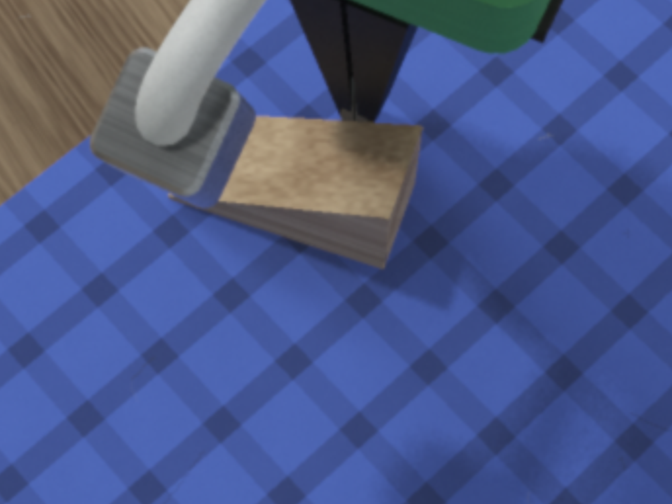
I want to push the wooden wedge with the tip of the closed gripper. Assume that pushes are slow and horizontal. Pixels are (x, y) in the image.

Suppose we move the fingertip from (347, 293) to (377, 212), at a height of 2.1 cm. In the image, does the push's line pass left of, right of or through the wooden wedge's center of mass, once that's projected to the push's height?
Right of it

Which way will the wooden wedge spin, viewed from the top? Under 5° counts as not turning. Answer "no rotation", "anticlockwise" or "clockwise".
anticlockwise
